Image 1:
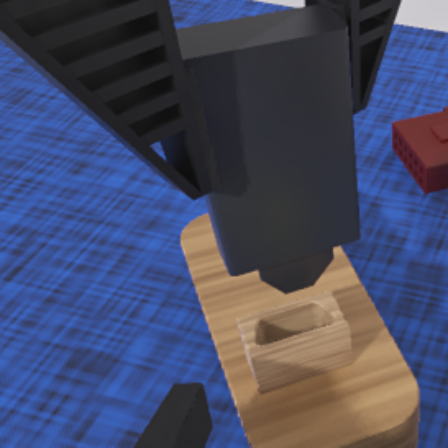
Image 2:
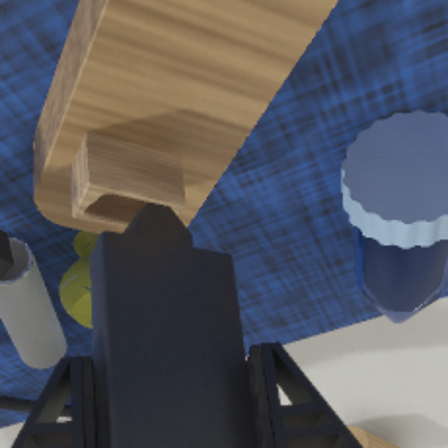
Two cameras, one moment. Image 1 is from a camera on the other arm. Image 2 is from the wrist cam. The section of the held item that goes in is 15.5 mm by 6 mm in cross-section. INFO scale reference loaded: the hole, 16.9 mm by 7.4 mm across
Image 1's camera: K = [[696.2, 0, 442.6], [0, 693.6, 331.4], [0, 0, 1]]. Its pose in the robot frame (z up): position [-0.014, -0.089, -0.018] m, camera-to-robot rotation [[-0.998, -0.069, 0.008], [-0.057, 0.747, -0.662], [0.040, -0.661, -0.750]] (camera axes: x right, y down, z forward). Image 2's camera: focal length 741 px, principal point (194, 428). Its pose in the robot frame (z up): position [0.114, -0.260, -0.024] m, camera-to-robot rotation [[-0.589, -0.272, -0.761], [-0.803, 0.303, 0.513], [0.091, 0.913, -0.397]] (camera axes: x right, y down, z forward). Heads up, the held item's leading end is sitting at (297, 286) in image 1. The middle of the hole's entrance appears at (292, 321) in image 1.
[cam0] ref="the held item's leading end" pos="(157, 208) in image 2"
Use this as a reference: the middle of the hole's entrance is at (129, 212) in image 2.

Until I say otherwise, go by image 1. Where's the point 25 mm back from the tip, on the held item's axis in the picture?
(282, 190)
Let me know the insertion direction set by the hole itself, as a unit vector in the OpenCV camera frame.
[-0.04, 0.66, 0.75]
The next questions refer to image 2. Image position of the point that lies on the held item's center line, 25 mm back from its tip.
(167, 315)
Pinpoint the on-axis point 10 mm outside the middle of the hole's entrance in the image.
(131, 251)
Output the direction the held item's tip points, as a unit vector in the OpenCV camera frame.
[-0.09, -0.91, 0.40]
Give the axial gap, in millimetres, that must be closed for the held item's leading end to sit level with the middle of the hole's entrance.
3.1 mm
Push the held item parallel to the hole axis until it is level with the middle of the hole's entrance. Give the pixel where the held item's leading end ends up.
(156, 196)
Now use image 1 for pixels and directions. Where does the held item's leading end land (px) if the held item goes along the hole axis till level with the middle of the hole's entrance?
(299, 296)
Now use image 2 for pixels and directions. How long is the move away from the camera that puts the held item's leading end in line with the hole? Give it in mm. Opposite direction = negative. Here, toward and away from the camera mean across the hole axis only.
4.3
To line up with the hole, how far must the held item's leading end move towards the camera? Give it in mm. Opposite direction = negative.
-4.3
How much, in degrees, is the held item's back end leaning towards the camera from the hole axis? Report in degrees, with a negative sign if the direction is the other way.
0
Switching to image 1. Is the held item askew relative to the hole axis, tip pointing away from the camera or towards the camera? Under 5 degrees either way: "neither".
neither
